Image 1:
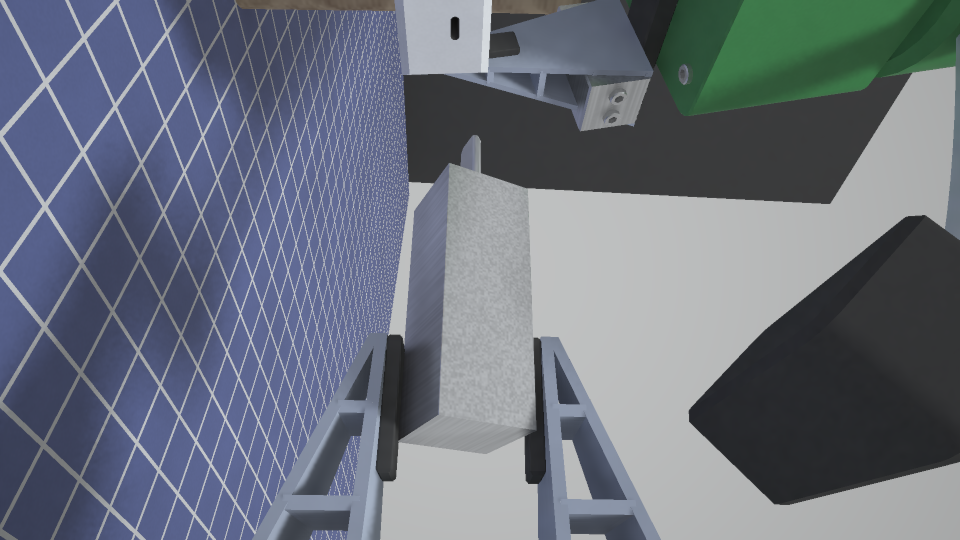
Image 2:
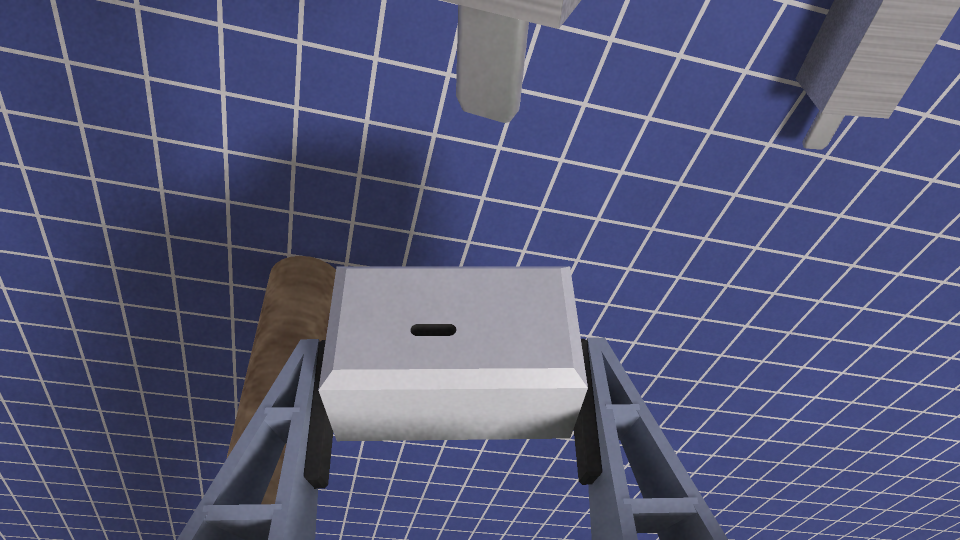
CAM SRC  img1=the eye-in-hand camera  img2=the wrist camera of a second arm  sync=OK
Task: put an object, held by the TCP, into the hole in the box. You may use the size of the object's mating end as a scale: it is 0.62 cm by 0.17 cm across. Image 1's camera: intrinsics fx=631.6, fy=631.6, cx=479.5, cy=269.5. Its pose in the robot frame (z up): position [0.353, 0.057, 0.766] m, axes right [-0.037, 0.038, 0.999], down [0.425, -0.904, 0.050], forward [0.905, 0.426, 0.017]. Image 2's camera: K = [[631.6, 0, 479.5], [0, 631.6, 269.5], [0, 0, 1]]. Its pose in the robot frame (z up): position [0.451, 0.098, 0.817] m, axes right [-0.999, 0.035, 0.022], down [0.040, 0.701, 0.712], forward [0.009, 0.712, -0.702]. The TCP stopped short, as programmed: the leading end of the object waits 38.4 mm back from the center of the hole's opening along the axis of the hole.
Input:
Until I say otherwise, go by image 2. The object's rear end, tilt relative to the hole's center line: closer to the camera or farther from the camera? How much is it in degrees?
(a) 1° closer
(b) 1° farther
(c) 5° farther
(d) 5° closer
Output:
c
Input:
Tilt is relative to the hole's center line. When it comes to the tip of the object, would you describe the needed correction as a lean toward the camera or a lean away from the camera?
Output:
Away
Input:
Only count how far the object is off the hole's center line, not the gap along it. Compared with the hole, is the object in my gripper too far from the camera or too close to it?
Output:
It's too close to the camera.
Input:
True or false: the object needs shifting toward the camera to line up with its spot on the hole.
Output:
False
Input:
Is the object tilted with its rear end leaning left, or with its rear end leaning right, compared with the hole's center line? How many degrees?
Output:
1° right
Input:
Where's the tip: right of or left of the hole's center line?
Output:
Right
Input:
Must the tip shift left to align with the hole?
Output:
Yes
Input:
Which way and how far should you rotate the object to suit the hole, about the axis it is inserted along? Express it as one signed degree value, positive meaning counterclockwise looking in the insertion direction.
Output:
+25°
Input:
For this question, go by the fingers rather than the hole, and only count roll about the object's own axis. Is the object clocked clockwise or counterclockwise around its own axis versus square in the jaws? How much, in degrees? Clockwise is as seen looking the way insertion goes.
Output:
25° clockwise
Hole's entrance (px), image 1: (455, 28)
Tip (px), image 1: (470, 143)
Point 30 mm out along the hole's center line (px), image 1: (463, 130)
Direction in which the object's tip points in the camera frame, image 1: [0.01, -0.87, 0.50]
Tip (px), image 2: (486, 113)
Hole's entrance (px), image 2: (433, 329)
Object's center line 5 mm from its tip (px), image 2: (489, 64)
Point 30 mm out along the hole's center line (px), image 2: (425, 173)
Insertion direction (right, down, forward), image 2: [-0.03, 0.62, 0.78]
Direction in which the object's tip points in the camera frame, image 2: [-0.05, 0.68, 0.73]
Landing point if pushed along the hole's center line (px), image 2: (475, 334)
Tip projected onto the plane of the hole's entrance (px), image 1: (458, 6)
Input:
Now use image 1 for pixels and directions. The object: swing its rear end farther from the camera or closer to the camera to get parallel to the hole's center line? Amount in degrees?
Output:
2° farther
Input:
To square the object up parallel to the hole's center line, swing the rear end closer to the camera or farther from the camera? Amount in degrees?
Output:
2° farther
